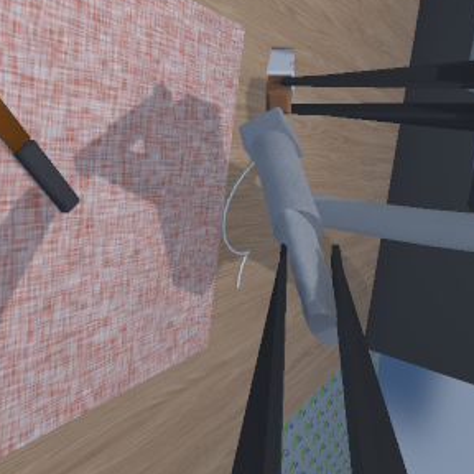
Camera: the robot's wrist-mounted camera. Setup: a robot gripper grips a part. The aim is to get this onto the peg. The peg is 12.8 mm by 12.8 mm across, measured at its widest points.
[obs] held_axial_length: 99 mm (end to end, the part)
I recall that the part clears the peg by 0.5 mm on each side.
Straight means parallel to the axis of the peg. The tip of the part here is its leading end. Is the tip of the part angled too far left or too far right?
Too far left
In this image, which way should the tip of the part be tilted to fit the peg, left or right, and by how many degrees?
Right, 16 degrees
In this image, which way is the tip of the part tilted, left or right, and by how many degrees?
Left, 16 degrees
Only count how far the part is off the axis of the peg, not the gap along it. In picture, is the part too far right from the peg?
No
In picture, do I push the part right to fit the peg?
Yes
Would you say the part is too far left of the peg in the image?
Yes
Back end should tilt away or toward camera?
toward
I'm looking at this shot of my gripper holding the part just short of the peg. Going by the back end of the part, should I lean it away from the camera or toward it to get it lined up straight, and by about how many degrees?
Toward the camera, 16°
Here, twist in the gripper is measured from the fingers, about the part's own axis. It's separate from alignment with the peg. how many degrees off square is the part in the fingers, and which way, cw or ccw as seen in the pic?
24° ccw
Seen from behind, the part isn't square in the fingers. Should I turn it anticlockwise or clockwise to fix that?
clockwise
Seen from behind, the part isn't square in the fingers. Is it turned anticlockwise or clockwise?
anticlockwise
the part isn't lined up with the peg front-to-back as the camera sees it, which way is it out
back, away from the camera
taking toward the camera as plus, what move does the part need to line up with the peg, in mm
+4 mm
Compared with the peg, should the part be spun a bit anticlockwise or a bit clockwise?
clockwise
